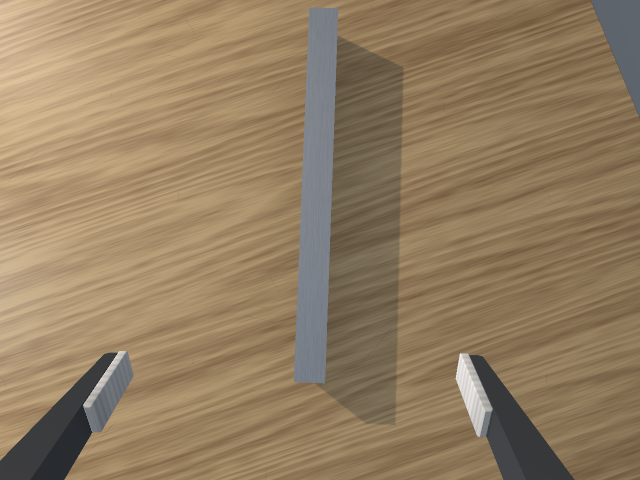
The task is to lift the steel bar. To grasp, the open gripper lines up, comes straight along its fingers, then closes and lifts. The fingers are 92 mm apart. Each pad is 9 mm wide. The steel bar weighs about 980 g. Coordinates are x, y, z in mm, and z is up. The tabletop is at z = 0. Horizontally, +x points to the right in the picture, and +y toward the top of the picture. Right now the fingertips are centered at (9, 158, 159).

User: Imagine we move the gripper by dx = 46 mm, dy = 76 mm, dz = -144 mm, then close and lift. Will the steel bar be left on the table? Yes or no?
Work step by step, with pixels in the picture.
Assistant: Open fingertips: (312, 193) and (457, 193)
Their height above the table: 15 mm
Way in: a finger hits the steel bar at (310, 210).
Answer: Yes

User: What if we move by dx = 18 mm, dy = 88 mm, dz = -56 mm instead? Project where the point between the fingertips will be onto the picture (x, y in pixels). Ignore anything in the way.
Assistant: (346, 127)

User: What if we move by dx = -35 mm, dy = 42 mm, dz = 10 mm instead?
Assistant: (157, 210)

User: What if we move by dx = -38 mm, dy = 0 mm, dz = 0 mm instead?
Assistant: (158, 363)

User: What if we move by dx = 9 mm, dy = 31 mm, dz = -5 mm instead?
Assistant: (324, 253)

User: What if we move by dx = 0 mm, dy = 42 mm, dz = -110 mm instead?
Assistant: (310, 243)

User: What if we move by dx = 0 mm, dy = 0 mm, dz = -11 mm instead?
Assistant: (295, 356)

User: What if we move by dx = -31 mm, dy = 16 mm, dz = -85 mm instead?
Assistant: (243, 293)

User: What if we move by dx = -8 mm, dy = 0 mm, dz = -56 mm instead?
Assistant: (286, 335)
